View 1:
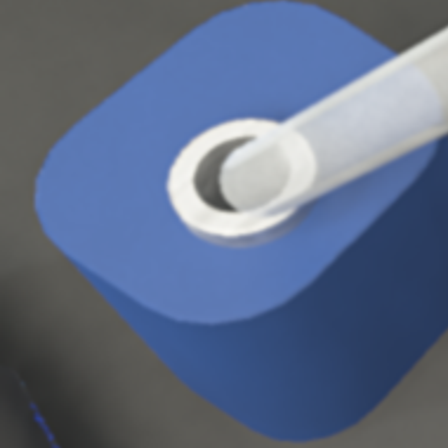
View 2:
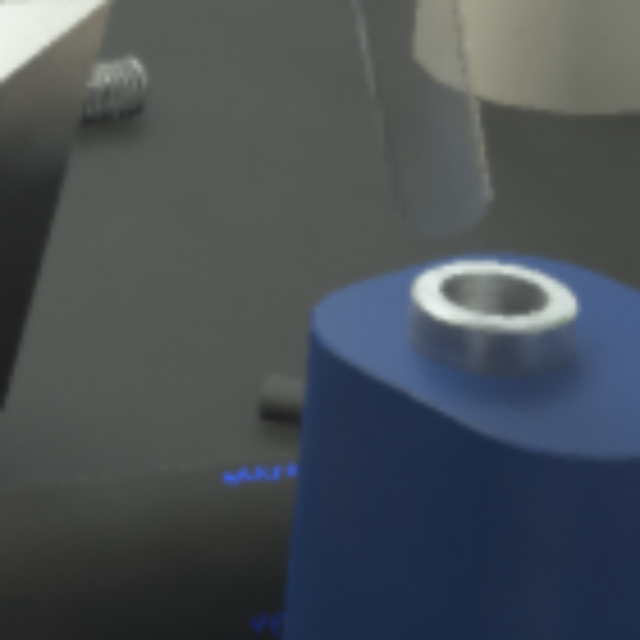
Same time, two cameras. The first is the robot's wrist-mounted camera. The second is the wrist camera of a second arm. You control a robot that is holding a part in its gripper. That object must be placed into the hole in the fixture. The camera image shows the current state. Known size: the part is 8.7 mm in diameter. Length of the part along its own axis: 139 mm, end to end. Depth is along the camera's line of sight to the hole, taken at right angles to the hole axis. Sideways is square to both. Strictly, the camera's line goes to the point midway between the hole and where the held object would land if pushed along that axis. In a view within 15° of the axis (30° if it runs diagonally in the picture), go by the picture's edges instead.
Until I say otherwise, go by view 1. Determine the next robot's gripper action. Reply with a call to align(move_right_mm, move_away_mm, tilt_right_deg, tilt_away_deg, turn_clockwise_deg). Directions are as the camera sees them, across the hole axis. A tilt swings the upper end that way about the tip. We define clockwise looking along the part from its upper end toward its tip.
align(-1.6, 6.8, -24, 23, 0)
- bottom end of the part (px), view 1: (263, 180)
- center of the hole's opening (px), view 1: (242, 174)
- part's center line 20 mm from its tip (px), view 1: (344, 136)
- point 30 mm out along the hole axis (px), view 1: (178, 56)
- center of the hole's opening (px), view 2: (494, 293)
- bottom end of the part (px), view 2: (441, 197)
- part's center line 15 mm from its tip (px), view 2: (422, 87)
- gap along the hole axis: 10.1 mm
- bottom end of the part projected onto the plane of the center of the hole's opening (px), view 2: (431, 305)
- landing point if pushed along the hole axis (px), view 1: (281, 213)
